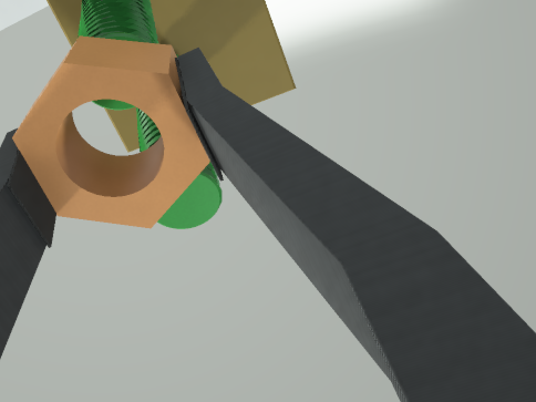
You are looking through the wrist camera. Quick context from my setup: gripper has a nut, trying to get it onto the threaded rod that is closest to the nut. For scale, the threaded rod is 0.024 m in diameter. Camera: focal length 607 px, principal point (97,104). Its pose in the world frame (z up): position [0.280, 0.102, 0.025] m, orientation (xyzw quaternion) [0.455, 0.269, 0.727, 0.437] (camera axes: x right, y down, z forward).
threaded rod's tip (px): (118,73)
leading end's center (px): (119,113)
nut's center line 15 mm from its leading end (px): (112,139)
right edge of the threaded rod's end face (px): (159,72)
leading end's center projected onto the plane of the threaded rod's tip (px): (118,89)
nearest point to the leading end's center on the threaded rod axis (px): (119,97)
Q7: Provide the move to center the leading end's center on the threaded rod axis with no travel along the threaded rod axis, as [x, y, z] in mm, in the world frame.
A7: [-0.5, 2.0, -4.1]
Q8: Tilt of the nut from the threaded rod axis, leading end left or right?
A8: right
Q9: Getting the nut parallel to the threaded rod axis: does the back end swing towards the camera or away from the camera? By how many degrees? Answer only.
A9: 7° away
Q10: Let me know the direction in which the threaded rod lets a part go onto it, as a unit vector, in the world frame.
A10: [0.97, 0.24, 0.00]
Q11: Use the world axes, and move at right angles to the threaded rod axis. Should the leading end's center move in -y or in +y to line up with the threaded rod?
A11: +y
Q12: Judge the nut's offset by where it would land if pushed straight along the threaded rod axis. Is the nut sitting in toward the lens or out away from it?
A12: out
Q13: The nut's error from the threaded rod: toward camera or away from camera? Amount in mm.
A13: Away from camera, 5 mm.
